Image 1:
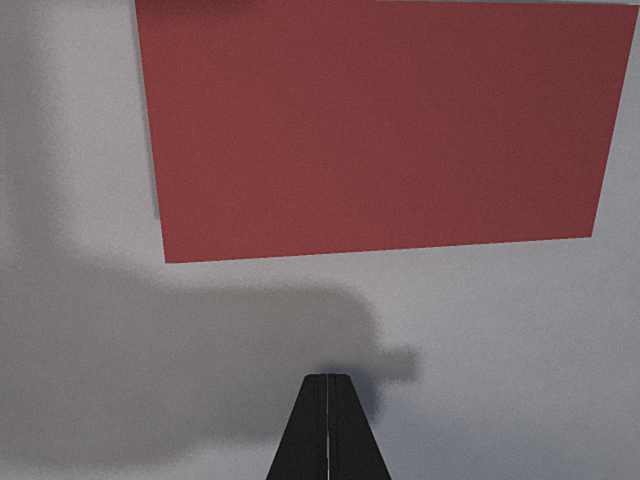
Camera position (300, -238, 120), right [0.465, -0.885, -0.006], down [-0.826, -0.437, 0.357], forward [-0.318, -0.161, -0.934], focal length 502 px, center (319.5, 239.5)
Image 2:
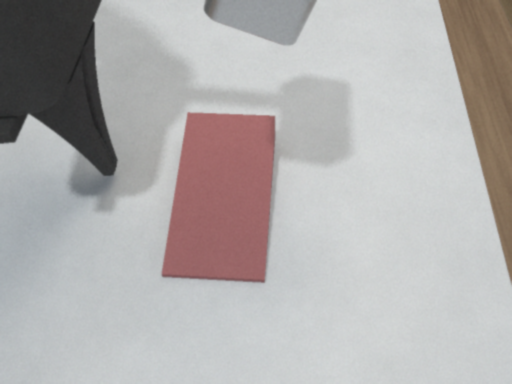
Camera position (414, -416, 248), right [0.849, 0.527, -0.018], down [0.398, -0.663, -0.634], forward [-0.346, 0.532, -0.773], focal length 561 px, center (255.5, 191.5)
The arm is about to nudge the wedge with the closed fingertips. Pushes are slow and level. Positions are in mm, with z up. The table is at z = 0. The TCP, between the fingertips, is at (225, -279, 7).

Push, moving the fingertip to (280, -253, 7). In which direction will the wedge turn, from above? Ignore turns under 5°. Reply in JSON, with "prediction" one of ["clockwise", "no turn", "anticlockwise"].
{"prediction": "no turn"}
